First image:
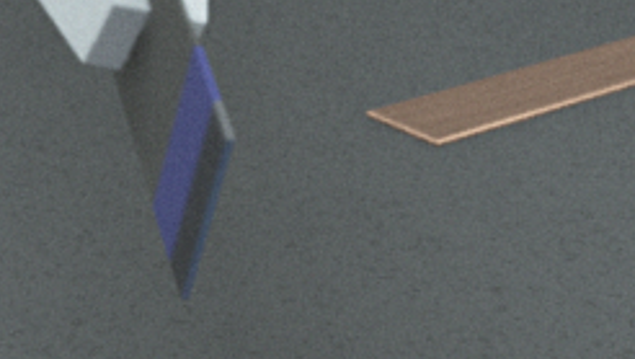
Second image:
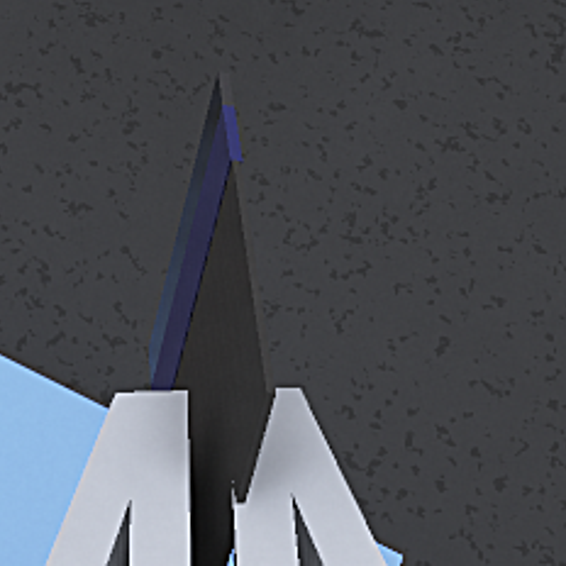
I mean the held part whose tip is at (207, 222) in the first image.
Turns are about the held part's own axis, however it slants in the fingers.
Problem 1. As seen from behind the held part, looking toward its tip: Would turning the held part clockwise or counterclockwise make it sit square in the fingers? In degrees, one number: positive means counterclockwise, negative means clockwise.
14
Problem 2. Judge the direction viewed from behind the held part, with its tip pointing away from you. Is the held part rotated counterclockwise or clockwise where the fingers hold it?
Clockwise
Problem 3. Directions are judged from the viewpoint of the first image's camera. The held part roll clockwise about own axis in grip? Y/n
No
